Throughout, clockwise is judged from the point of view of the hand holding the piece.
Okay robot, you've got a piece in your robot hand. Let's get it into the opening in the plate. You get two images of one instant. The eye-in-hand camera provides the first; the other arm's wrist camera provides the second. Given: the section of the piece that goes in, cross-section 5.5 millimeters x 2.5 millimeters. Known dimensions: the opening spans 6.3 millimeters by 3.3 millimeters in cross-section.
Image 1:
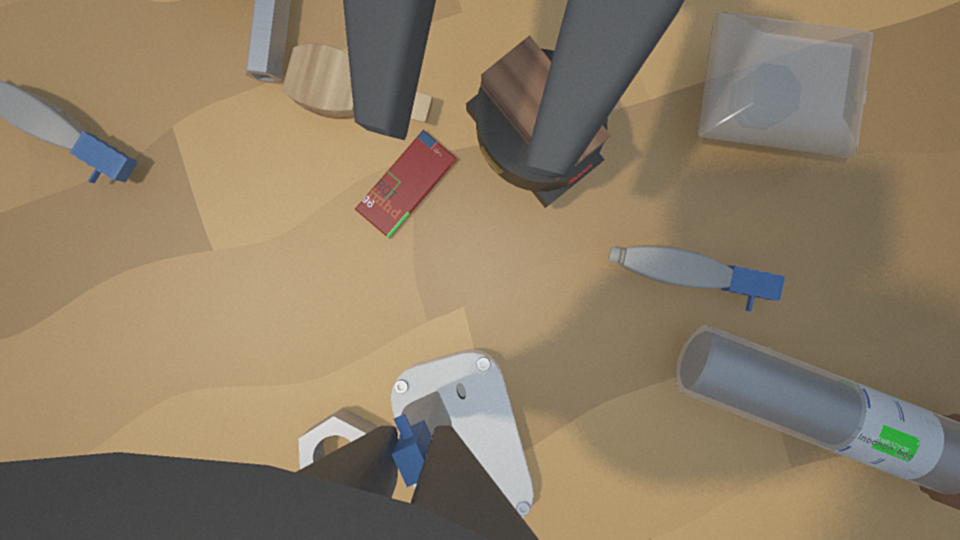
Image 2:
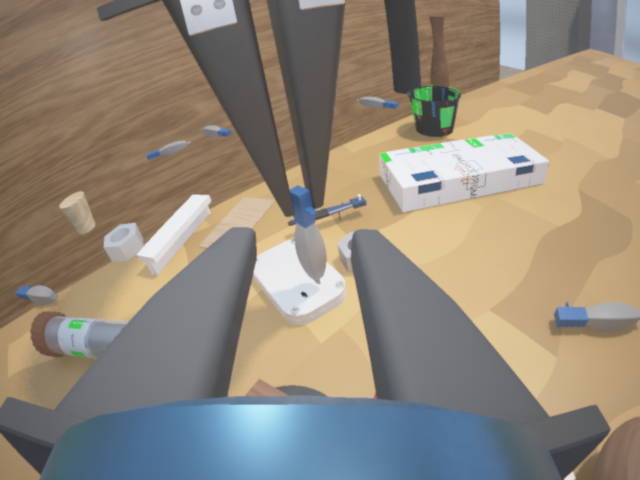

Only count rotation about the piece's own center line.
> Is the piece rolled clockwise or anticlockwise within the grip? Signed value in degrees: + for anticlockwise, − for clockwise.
24.5
